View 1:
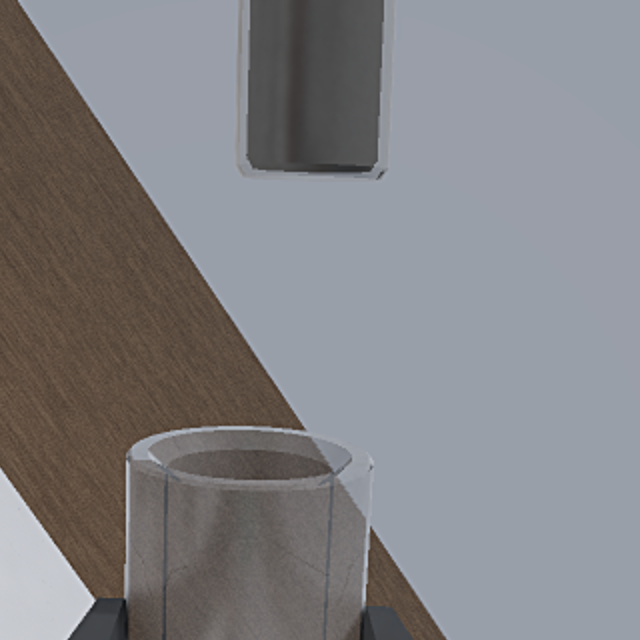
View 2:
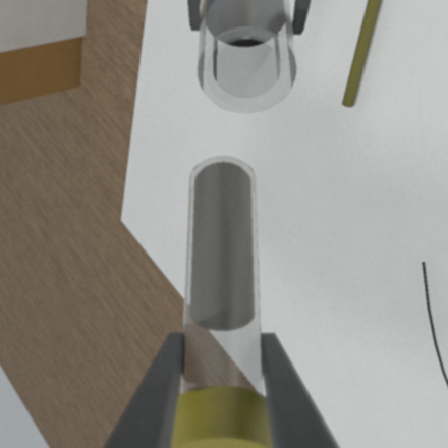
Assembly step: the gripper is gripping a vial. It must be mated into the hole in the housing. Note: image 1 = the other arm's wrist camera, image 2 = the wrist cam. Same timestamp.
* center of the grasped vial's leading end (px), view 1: (311, 178)
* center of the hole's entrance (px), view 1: (250, 453)
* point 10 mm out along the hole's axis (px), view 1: (253, 343)
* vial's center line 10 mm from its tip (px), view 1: (315, 65)
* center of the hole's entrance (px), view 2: (246, 73)
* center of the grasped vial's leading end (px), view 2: (222, 176)
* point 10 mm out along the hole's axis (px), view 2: (247, 99)
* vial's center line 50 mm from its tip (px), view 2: (222, 388)
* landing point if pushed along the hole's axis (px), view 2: (223, 109)
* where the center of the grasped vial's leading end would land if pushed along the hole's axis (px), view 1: (300, 429)
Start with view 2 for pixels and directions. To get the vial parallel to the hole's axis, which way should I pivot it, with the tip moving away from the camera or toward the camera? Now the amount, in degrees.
away, 6°
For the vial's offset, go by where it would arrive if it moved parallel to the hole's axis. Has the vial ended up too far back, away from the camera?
Yes
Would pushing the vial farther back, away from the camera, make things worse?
Yes
